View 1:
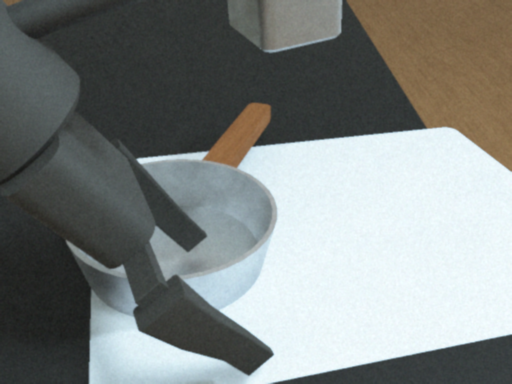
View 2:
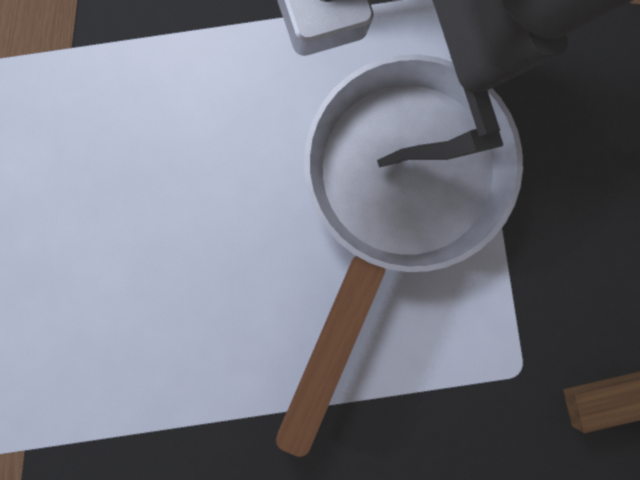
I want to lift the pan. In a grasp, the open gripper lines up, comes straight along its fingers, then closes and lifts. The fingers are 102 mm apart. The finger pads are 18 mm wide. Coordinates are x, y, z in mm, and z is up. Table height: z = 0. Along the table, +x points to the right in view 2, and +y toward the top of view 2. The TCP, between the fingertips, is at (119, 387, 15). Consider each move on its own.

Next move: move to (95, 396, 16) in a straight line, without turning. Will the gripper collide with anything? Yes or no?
No

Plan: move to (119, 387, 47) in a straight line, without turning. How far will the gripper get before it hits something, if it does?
All the way

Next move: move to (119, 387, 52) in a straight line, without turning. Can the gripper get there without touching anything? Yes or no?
Yes
